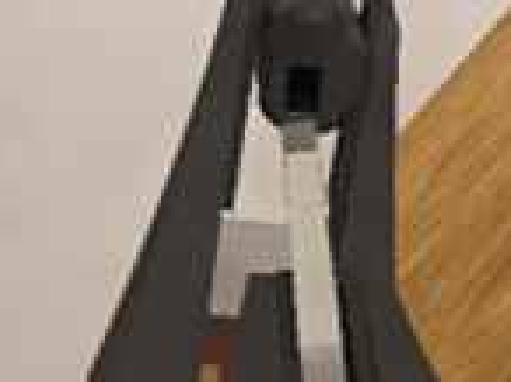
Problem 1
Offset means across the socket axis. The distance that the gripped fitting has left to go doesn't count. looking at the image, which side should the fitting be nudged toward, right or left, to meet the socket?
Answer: right

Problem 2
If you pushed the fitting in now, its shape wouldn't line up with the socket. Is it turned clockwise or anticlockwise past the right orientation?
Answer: It's turned anticlockwise past it.

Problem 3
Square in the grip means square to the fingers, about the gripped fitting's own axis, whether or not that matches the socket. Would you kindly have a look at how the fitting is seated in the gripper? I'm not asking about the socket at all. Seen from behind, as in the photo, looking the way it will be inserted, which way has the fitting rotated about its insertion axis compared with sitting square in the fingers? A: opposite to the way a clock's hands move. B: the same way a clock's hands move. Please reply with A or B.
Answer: A
